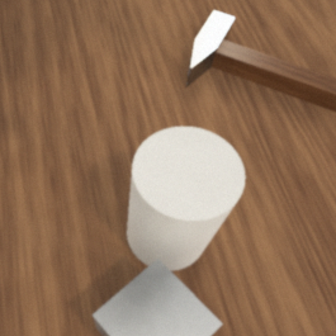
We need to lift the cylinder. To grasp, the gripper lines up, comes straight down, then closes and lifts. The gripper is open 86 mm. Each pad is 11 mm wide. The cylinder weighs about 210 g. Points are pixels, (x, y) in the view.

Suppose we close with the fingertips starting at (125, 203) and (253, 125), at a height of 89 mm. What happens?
The fingers miss it, and close on air.
